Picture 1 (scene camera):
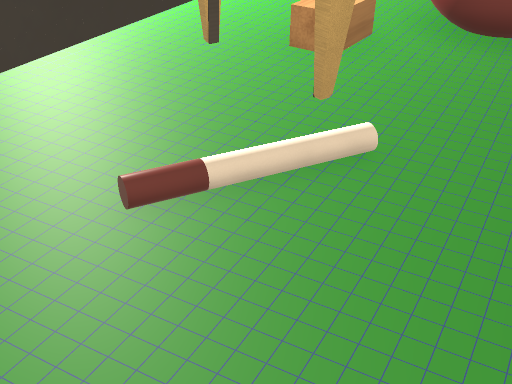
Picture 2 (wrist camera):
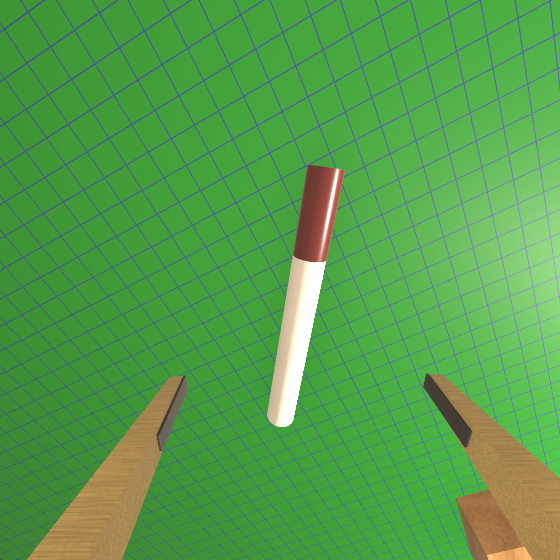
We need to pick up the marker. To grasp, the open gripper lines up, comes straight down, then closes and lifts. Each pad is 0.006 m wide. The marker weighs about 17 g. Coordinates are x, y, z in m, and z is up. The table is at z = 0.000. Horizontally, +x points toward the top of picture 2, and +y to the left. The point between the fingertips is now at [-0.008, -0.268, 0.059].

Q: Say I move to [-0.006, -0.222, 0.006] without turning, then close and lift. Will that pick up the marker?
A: No.

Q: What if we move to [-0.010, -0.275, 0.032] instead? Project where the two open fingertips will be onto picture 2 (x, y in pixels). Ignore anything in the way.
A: [220, 342] and [406, 341]

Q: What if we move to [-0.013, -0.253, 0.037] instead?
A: [167, 357] and [361, 355]

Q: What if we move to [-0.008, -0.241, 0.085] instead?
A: [52, 452] and [369, 448]

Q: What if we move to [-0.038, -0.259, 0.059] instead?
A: [172, 447] and [386, 444]
